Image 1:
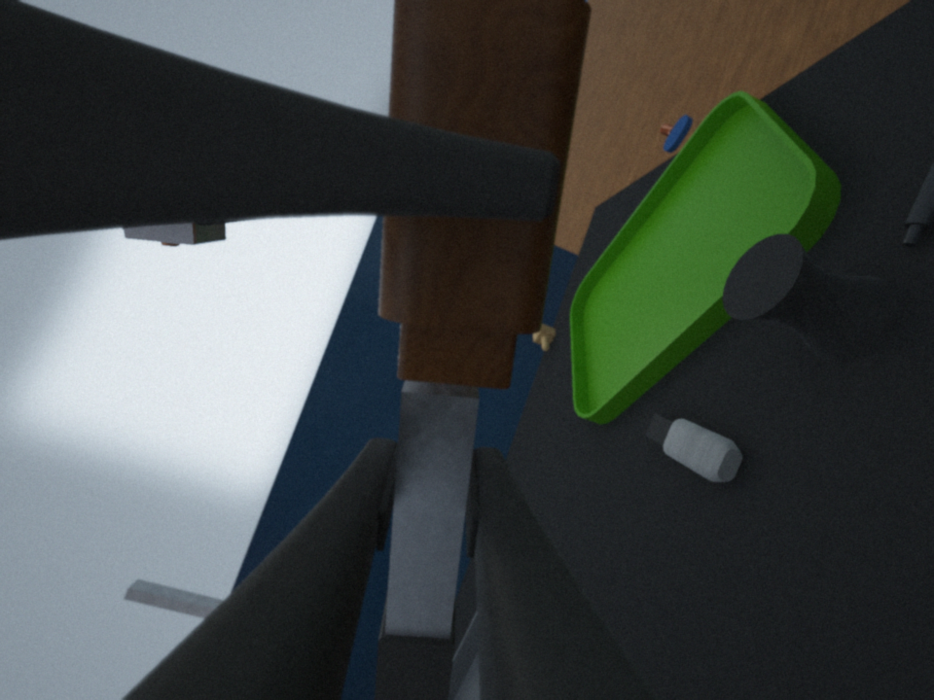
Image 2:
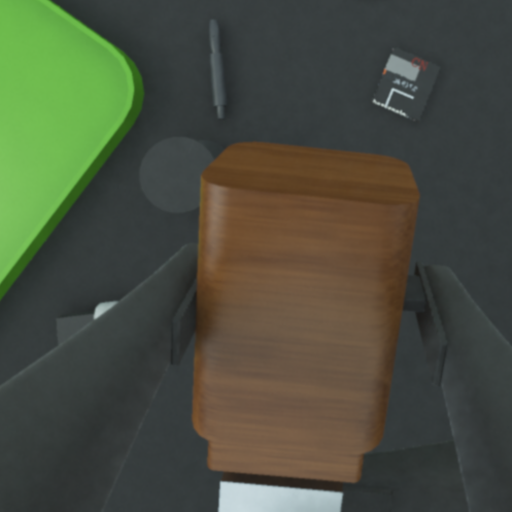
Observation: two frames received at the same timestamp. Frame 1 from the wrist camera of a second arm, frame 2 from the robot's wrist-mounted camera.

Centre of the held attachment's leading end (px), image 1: [454, 359]
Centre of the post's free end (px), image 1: [442, 373]
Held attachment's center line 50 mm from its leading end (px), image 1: [480, 104]
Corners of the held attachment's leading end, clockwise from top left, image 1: [412, 335], [497, 343], [511, 390], [396, 380]
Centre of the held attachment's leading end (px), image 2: [290, 433]
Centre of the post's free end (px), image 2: [287, 454]
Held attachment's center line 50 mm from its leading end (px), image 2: [310, 224]
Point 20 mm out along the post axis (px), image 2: [294, 377]
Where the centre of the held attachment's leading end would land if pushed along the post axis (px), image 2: [289, 446]
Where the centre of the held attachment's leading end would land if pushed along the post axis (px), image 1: [452, 374]

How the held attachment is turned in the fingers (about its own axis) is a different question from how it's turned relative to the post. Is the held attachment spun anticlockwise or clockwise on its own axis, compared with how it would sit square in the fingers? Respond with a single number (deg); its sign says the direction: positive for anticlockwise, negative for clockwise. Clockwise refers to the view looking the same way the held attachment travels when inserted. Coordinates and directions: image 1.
-1.3

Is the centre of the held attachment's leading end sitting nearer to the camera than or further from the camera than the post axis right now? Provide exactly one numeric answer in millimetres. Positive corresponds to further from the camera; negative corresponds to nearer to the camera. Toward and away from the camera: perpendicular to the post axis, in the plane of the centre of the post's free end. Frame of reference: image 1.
0
